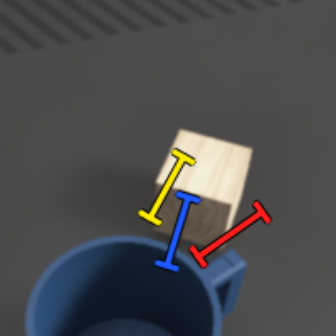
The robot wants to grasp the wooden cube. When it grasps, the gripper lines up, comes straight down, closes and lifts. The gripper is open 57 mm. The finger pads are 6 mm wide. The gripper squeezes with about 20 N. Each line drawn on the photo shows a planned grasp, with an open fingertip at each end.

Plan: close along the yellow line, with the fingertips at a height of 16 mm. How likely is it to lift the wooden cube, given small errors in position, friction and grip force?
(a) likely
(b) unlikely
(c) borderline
a
